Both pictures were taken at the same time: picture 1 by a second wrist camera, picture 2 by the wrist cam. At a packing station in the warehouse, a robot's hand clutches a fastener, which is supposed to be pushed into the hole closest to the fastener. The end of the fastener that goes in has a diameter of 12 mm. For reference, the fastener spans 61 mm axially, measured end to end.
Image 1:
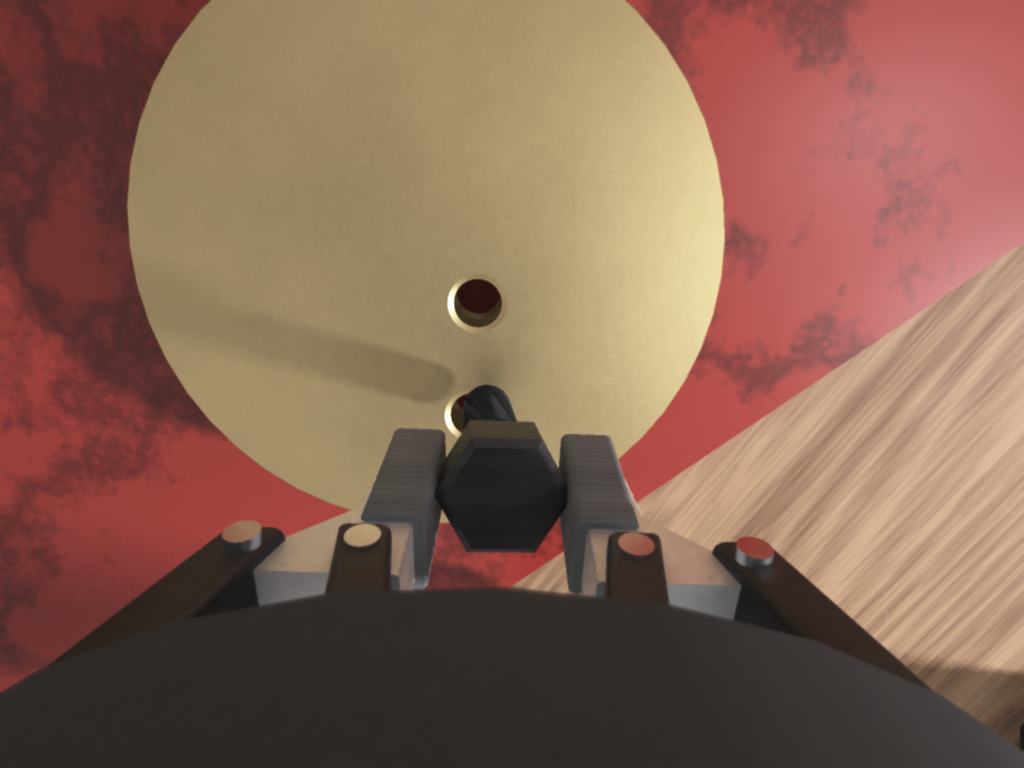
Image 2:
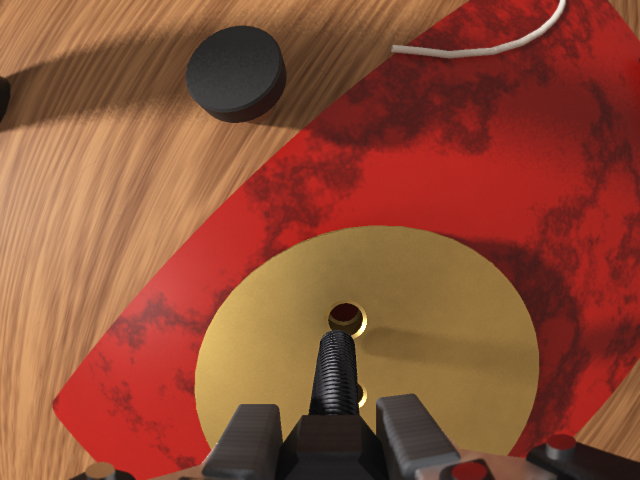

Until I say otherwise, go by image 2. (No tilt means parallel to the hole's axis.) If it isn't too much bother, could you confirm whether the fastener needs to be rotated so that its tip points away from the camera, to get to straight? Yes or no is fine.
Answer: Yes
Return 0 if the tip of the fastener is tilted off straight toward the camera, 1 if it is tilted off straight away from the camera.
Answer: 0
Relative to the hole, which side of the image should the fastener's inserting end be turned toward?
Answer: Left
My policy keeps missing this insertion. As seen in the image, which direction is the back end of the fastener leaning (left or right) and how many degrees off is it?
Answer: Left, 2.7 degrees
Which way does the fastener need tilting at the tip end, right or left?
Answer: Left
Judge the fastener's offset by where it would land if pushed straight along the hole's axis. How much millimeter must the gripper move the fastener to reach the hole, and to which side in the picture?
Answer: 4 mm to the right
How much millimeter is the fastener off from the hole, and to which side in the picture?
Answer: 4 mm to the left
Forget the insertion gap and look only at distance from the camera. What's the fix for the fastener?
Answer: Move it toward the camera.
